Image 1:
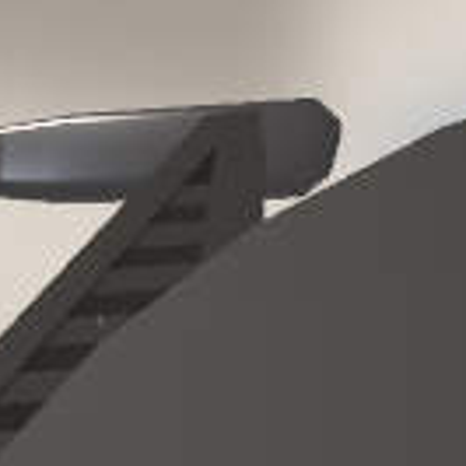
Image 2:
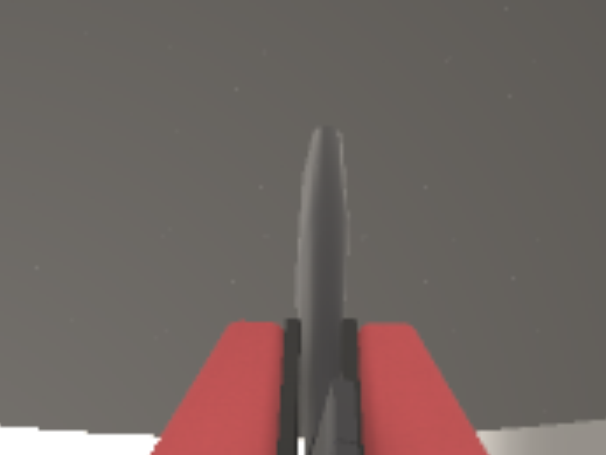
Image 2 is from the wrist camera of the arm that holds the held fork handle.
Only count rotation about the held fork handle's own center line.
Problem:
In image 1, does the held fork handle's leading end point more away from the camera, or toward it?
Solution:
toward
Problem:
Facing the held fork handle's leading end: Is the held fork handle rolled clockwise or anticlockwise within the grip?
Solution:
anticlockwise
